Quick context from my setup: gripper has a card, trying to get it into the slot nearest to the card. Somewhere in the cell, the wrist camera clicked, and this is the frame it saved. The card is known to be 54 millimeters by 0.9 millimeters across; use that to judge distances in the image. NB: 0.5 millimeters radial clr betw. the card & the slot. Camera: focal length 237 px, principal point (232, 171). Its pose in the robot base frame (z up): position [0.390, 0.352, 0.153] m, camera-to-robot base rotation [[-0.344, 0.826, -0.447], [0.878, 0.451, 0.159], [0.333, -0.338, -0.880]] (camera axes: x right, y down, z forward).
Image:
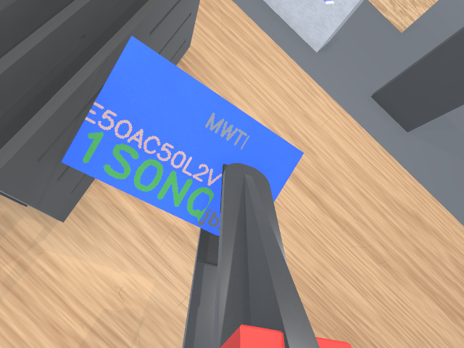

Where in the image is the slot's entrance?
(88, 103)
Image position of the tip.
(95, 99)
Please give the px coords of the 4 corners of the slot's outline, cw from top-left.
(127, 58), (127, 61), (39, 161), (37, 159)
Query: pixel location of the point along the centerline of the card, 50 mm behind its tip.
(210, 164)
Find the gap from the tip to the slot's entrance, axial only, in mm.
3 mm
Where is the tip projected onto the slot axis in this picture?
(95, 106)
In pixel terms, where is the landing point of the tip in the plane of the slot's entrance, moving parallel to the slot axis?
(88, 96)
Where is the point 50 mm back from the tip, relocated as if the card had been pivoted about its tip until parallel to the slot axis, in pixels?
(215, 161)
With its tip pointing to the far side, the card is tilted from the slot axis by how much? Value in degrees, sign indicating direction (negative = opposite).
-8.1
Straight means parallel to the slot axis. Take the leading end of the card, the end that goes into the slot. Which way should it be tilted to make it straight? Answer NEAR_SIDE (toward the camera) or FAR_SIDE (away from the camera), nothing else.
FAR_SIDE
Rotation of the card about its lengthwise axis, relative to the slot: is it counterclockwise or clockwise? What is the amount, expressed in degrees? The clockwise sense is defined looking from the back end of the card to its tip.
Counterclockwise, 30.2°
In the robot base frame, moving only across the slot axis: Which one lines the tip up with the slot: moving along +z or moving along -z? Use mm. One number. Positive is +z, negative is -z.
-3
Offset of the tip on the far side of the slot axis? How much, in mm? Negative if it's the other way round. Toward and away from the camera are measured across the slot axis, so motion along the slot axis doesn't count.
-3
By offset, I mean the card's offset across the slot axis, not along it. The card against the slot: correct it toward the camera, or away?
away
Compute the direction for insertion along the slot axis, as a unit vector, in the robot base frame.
[0.00, -1.00, 0.00]
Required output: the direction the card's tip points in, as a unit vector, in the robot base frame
[0.02, -0.99, 0.15]
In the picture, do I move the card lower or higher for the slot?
Move it lower in the picture.
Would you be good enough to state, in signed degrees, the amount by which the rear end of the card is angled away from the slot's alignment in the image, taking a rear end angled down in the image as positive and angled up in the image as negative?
+2.7°
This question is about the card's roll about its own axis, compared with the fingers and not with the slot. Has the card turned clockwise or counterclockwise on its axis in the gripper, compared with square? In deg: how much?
Clockwise, 28.2°
